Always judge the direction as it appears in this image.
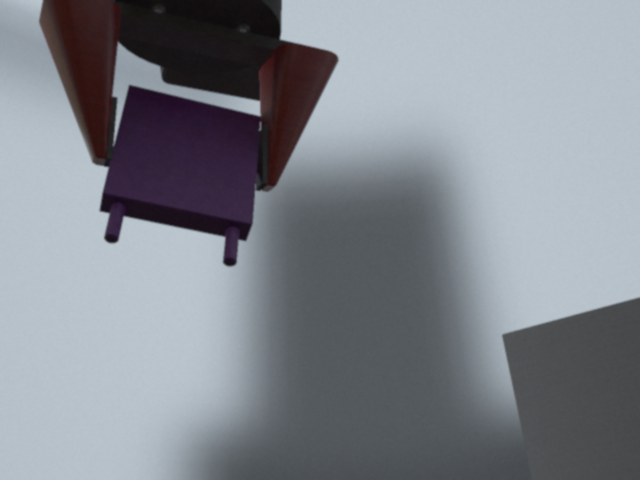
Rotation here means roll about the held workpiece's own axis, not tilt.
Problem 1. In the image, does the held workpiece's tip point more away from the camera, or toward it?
Toward

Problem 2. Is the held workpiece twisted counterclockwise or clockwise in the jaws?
Counterclockwise

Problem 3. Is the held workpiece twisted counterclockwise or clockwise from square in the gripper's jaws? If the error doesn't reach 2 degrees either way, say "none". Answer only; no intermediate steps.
Counterclockwise
